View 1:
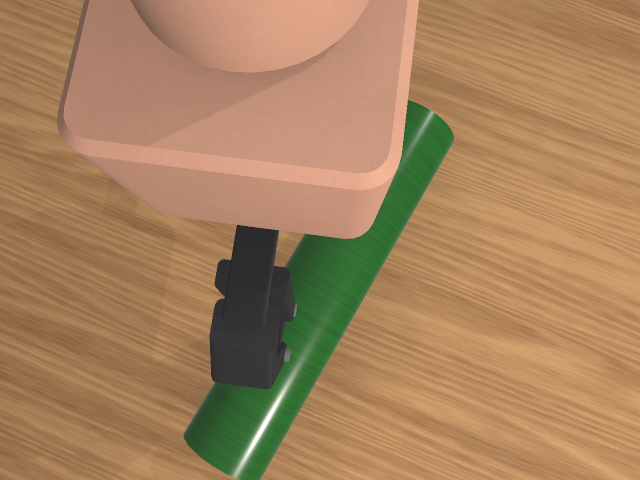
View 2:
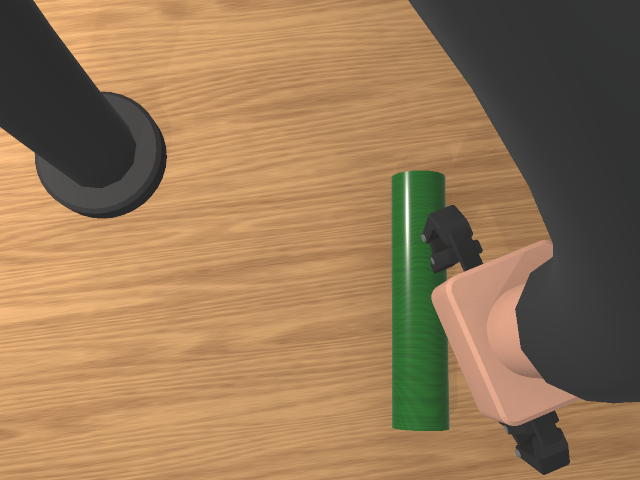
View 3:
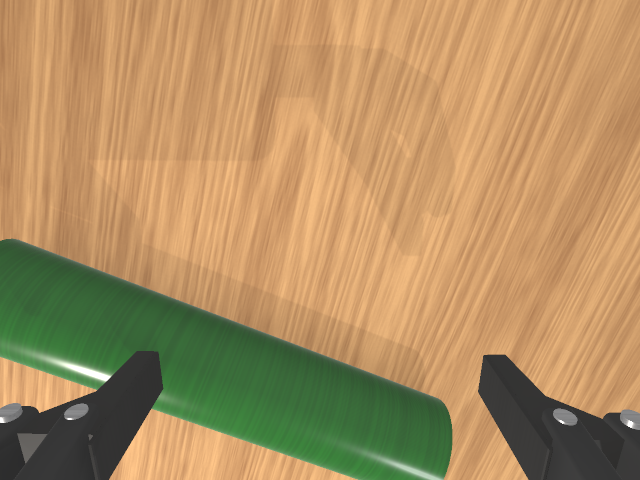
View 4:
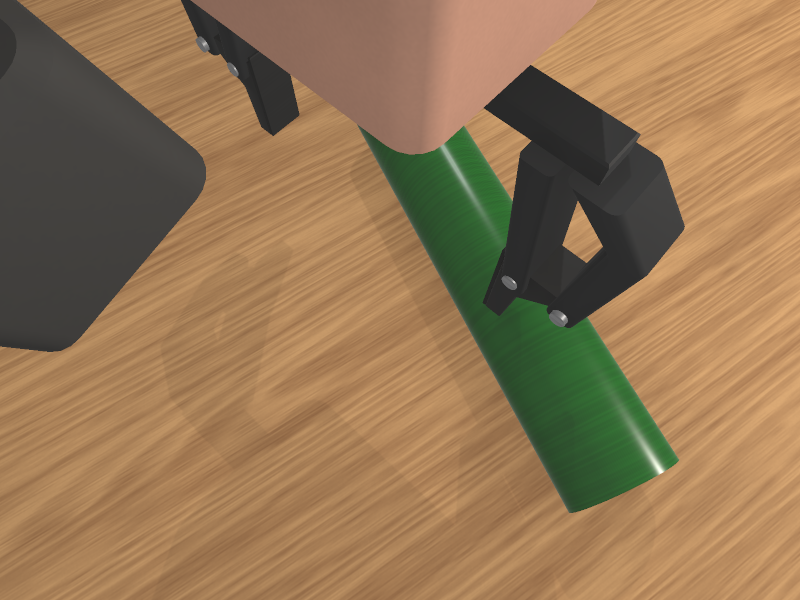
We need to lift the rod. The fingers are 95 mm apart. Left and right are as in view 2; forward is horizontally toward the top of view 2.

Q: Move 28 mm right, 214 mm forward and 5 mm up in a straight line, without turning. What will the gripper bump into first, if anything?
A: Nothing
